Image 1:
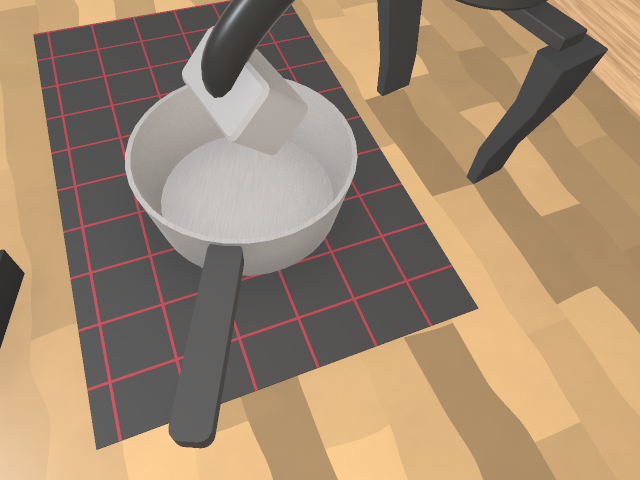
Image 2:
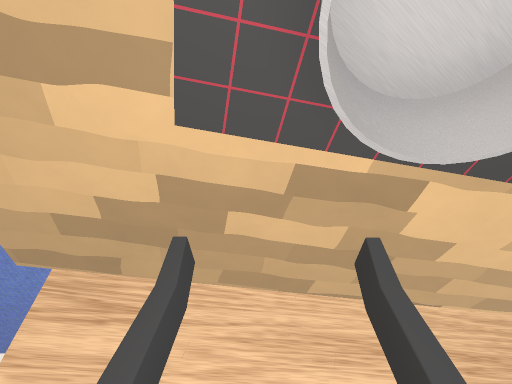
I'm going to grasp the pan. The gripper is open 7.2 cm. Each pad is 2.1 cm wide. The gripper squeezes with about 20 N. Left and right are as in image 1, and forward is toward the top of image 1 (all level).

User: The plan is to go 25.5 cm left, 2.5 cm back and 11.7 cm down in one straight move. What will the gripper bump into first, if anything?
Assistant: The pan
